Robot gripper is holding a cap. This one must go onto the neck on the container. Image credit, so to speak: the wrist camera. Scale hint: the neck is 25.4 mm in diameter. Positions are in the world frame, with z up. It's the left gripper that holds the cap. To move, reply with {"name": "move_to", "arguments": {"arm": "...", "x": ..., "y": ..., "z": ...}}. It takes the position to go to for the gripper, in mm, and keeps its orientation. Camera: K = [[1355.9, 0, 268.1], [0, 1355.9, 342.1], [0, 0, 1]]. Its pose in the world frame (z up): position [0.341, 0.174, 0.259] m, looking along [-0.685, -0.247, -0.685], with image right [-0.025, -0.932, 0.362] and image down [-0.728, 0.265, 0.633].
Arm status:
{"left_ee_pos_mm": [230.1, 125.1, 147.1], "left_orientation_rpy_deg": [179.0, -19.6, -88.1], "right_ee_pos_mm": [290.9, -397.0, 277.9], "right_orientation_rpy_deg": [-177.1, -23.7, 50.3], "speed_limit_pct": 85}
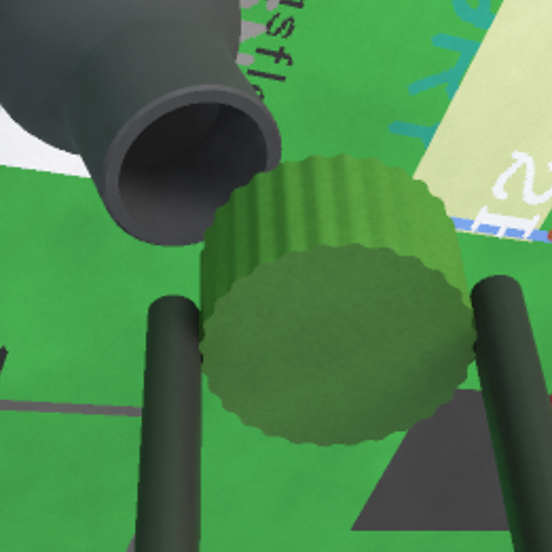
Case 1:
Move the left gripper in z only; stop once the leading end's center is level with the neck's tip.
{"name": "move_to", "arguments": {"arm": "left", "x": 230.1, "y": 125.1, "z": 126.9}}

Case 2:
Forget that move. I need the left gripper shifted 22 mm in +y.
{"name": "move_to", "arguments": {"arm": "left", "x": 230.1, "y": 147.1, "z": 147.1}}
